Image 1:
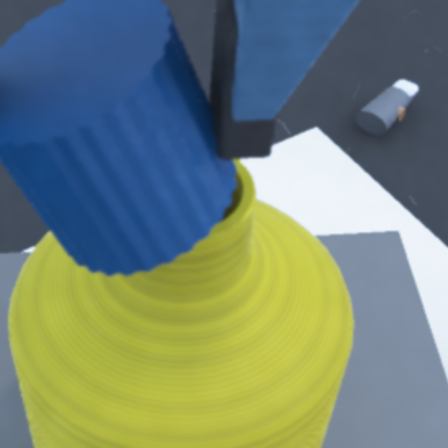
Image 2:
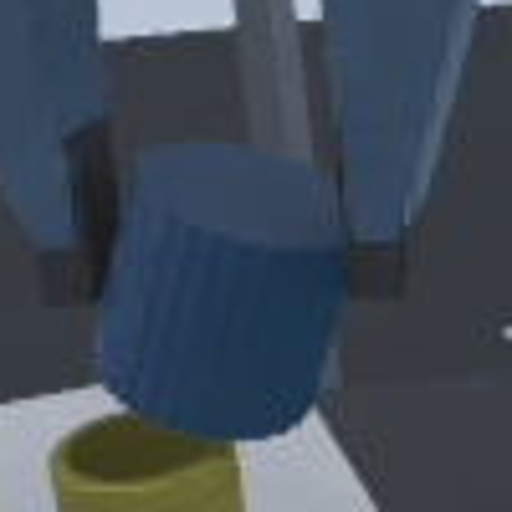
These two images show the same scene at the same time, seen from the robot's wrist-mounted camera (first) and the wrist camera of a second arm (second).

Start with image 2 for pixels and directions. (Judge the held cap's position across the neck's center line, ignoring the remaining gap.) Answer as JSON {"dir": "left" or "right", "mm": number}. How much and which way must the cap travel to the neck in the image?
{"dir": "left", "mm": 9}
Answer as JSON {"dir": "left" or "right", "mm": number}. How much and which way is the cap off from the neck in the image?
{"dir": "right", "mm": 9}
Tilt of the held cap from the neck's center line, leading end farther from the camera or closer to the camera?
Farther
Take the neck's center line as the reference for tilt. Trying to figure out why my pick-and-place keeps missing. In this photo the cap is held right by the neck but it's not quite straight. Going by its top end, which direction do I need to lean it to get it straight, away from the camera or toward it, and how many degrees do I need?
Away from the camera, 9°
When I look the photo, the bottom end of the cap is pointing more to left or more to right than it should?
left
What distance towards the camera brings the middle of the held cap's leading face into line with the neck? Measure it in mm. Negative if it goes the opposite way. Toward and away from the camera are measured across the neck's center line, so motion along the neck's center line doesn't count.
5
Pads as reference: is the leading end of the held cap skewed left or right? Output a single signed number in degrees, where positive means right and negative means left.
-22
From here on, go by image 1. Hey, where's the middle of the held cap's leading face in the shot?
[145, 199]
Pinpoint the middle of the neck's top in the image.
[183, 187]
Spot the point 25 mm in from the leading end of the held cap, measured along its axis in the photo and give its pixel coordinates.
[75, 76]
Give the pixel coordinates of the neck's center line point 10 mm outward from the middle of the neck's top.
[184, 141]
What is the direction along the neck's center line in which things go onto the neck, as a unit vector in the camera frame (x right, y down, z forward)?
[0.03, 0.58, 0.81]
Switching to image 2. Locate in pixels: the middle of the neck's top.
[140, 444]
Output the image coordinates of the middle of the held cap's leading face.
[201, 377]
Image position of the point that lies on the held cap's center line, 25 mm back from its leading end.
[245, 210]
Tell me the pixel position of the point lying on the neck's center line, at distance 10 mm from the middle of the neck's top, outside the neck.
[128, 375]
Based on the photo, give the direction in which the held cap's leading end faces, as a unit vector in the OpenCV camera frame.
[-0.25, 0.86, 0.45]
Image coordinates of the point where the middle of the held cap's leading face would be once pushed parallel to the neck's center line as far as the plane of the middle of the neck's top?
[207, 416]
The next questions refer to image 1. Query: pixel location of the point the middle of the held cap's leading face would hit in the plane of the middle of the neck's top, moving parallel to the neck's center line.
[145, 225]
